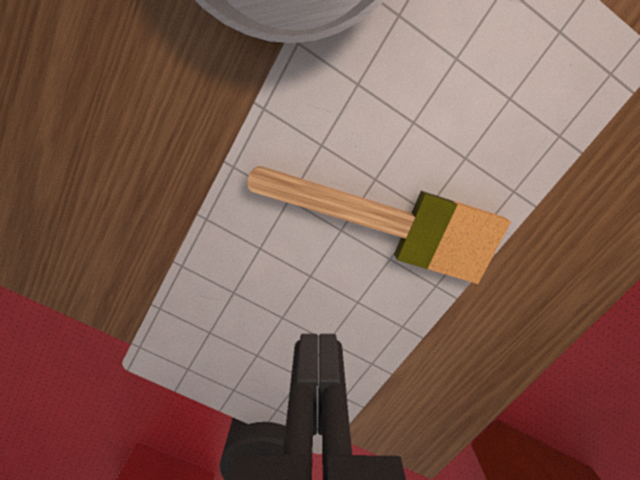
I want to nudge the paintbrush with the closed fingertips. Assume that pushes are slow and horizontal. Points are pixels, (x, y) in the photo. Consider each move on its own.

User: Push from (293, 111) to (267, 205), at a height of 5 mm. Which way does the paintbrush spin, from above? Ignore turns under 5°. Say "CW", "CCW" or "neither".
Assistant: CCW

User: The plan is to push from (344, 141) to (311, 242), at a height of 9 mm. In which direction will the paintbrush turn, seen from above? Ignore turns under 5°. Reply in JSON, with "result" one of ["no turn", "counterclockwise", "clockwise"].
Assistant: {"result": "counterclockwise"}

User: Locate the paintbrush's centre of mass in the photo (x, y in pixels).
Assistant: (405, 224)

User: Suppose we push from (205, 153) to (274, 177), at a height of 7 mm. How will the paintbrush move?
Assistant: It slides along with almost no turn.

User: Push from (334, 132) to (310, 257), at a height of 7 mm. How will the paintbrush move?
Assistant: It slides, and turns counterclockwise by about 35° (seen from above).

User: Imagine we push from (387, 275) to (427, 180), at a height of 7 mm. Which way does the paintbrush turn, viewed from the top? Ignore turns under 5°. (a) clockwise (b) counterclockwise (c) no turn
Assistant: b

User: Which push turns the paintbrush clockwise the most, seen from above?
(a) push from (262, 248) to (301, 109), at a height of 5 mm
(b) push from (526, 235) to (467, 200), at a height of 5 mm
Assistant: (a)

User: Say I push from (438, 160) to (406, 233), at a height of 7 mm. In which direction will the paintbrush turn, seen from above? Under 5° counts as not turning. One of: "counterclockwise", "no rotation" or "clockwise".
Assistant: clockwise

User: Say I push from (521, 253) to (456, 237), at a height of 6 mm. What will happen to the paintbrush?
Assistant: It slides along with almost no turn.

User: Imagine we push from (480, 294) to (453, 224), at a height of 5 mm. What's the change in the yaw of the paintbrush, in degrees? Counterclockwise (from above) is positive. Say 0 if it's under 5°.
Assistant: 17
